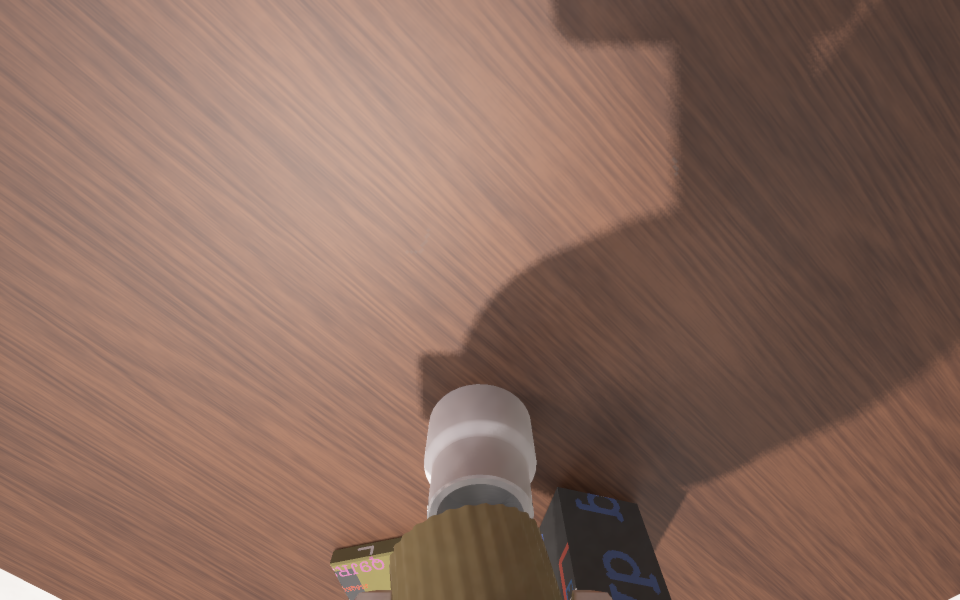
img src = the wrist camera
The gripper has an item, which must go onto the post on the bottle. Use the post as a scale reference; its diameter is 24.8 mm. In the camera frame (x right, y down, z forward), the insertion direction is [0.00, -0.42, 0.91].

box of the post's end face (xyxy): [429, 478, 531, 554]
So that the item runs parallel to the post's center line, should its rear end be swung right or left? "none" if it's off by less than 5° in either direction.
left
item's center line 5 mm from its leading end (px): (471, 574)
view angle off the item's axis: 60°
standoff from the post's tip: 12 mm
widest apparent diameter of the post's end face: 103 px
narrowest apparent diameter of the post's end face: 76 px
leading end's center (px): (466, 551)
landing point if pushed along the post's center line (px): (467, 507)
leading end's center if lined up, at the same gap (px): (480, 562)
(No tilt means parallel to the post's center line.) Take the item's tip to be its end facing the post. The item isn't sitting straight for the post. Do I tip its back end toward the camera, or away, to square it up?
Toward
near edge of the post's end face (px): (481, 478)
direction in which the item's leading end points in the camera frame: [-0.20, -0.56, 0.80]
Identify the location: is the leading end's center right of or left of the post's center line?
left
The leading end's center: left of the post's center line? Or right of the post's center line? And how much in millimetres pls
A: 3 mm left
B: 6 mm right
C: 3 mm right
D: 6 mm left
A
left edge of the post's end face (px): (429, 517)
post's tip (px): (480, 517)
